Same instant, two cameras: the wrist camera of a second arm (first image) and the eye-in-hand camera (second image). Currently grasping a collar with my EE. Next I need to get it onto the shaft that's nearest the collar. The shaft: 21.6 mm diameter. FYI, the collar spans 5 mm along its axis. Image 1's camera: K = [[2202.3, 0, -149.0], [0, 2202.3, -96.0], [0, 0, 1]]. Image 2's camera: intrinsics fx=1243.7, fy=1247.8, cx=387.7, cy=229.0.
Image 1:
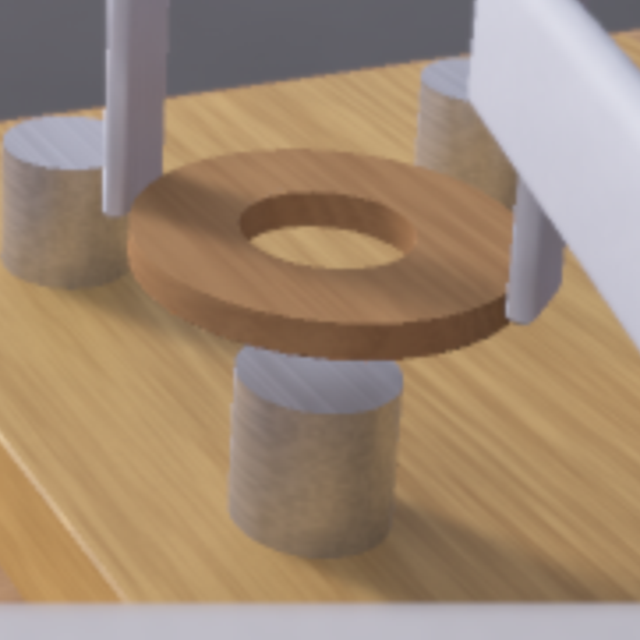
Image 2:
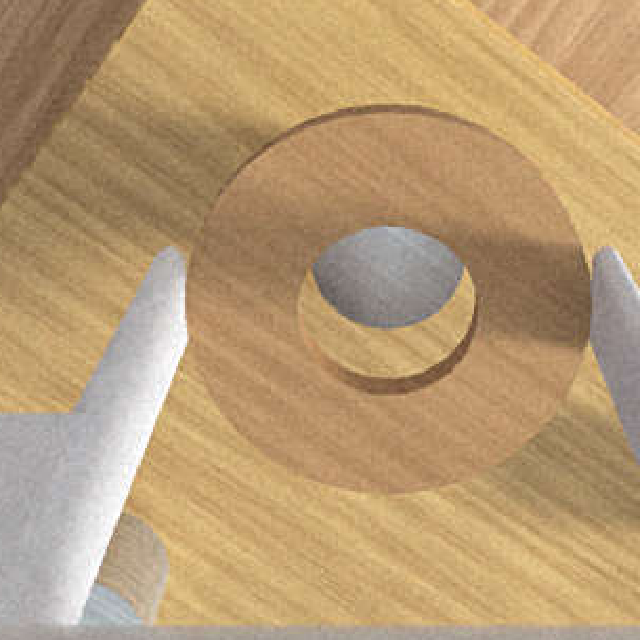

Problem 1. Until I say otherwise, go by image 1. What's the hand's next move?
It's lined up and straight, so slide it straight on.
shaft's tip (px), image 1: (318, 371)
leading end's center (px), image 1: (325, 264)
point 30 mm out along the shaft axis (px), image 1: (331, 160)
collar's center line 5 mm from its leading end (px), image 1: (327, 229)
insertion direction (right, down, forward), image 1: [0.01, 0.95, 0.30]
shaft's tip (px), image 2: (387, 257)
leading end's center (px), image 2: (388, 298)
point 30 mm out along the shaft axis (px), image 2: (387, 342)
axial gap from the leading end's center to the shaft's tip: 15.2 mm
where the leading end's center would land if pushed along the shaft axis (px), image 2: (388, 258)
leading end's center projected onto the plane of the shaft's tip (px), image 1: (318, 370)
